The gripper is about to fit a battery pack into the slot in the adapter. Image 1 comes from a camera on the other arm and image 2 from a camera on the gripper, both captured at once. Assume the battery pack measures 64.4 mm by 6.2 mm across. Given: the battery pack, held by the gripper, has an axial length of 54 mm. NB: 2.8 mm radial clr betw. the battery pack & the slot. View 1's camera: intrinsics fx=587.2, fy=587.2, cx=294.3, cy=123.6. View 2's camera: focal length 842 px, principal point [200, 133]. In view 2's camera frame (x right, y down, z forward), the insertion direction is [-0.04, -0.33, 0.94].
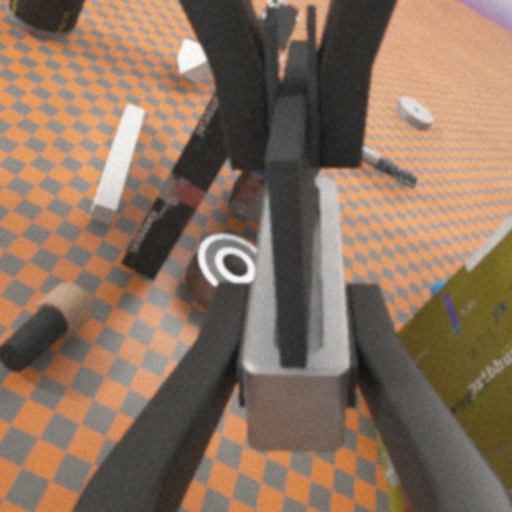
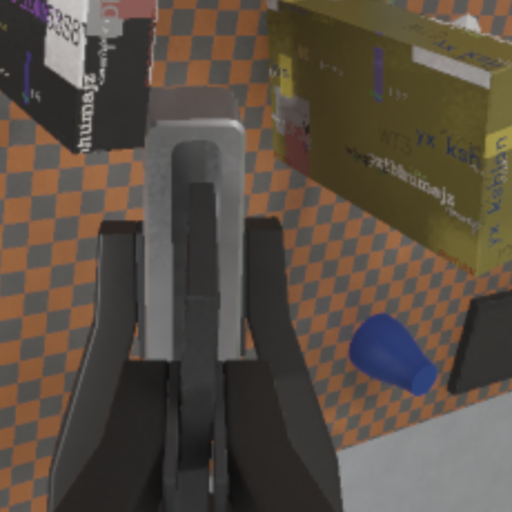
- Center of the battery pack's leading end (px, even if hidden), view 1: [301, 270]
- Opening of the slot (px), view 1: [300, 252]
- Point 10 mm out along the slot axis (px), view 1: [301, 223]
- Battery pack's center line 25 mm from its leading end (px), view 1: [297, 192]
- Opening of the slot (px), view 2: [195, 273]
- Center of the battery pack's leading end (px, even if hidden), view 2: [196, 300]
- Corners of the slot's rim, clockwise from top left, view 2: [171, 140], [221, 140], [217, 392], [172, 393]
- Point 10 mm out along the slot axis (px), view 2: [197, 294]
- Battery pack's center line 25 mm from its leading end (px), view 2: [196, 359]
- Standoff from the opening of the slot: 0 mm
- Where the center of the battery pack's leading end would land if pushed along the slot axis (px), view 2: [196, 300]
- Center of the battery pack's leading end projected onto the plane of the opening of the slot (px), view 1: [301, 270]

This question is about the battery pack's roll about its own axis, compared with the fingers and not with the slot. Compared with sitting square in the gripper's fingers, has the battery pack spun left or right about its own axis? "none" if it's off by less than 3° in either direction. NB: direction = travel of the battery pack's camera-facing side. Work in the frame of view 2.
none

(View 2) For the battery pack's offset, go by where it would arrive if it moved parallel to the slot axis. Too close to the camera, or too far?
Too far.

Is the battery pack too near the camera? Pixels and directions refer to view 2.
No

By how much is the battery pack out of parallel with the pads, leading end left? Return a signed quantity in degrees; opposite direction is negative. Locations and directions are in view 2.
0.0

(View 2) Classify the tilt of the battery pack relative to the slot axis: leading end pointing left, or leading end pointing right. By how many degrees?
2.2° right

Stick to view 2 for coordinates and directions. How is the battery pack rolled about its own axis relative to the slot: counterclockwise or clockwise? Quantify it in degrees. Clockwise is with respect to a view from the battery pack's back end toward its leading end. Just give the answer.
2.1° clockwise

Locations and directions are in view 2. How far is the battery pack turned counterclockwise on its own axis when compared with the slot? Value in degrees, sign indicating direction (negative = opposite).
-2.1
